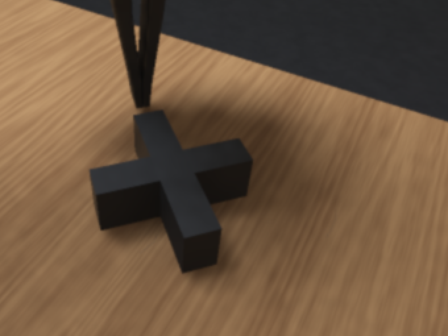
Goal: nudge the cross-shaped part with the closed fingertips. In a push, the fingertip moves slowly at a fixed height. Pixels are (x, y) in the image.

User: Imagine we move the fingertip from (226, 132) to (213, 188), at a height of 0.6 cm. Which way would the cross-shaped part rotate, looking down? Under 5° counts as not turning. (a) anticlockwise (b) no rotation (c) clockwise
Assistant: c
